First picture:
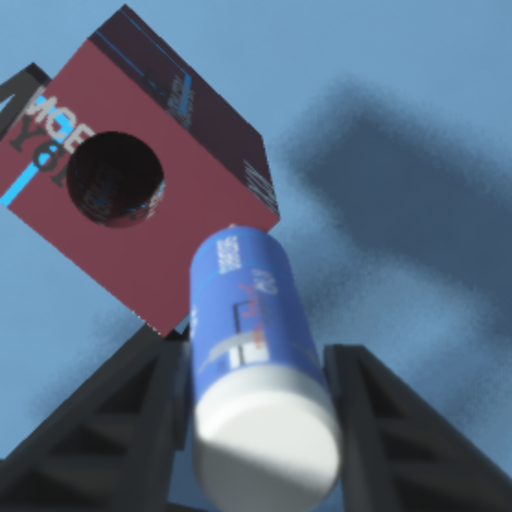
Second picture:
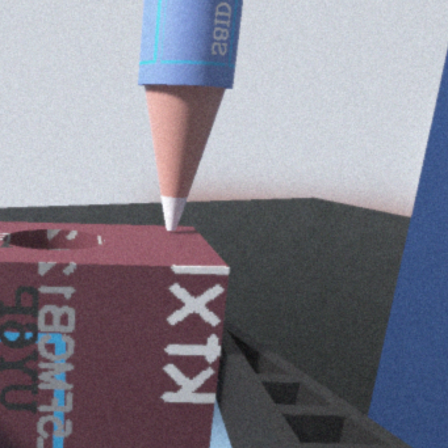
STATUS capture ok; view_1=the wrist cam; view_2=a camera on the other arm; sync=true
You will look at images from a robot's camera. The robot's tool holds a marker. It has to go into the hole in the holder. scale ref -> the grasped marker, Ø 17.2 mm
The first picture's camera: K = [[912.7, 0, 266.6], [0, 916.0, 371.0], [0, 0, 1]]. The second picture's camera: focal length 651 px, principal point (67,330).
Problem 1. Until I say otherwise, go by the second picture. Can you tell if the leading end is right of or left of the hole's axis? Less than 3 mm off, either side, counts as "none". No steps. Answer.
Right
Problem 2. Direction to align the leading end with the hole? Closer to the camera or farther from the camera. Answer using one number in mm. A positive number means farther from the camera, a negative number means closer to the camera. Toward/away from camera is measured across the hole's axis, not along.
-10.1
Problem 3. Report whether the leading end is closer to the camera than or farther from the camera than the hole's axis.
Farther
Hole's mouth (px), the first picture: (115,181)
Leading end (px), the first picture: (233,228)
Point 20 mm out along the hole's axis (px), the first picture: (104,210)
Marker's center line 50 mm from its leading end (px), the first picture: (249,331)
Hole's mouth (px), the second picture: (53,238)
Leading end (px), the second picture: (171,230)
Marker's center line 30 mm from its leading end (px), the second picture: (186,65)
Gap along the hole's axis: 0.6 mm
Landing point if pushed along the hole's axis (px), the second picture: (170,232)
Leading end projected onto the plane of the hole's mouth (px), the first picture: (233,227)
